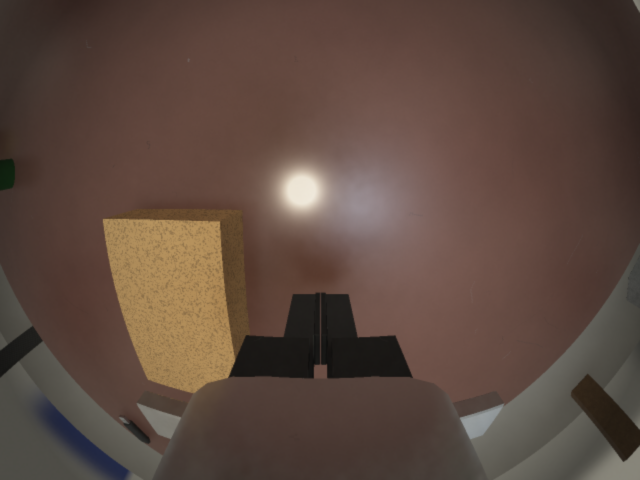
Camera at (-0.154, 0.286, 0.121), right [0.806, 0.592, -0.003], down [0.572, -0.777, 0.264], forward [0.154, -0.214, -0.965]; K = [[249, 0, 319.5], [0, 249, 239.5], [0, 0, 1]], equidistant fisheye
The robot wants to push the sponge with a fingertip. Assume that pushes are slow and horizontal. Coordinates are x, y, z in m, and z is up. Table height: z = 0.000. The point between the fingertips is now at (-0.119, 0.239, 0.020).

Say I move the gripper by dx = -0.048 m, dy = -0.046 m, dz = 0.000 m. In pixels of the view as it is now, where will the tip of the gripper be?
(195, 315)

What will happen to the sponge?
It slides along with almost no turn.

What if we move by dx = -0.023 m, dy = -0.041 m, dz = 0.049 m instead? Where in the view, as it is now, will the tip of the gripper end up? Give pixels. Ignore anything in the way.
(204, 407)

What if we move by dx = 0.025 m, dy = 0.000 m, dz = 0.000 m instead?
(361, 331)
